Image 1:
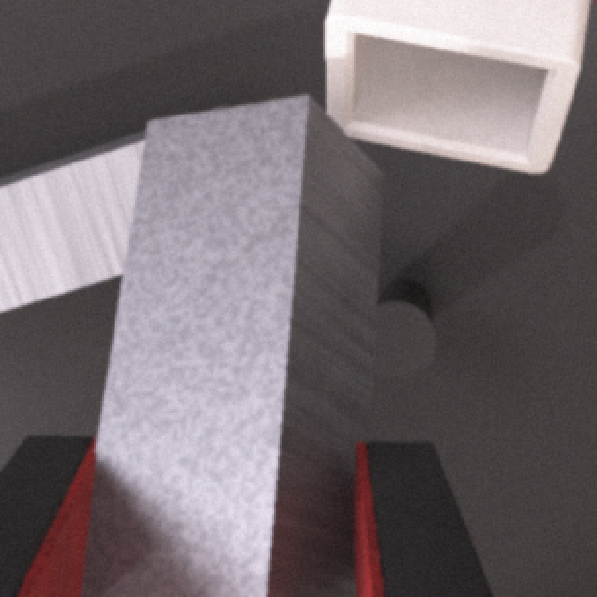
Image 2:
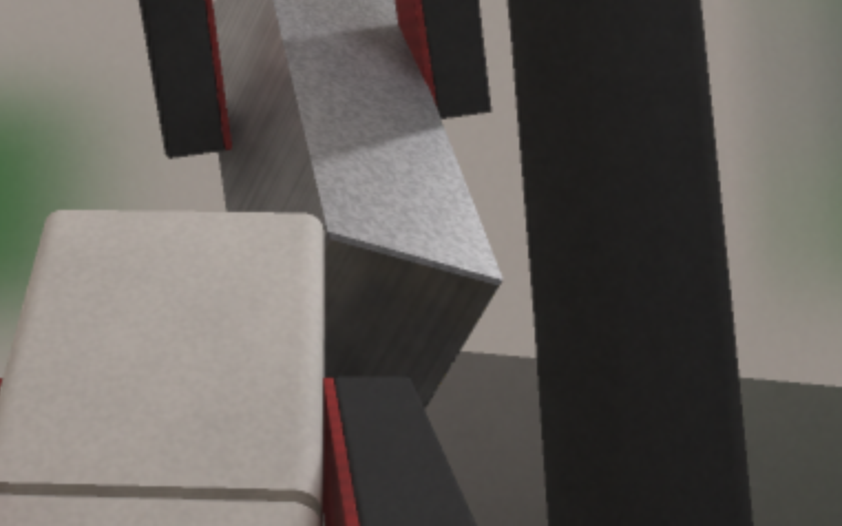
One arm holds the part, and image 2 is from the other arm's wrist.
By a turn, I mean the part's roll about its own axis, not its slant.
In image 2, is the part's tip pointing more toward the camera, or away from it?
toward
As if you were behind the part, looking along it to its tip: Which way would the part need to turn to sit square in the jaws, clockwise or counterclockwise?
clockwise
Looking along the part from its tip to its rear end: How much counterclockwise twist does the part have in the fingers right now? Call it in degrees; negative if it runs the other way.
-26.3
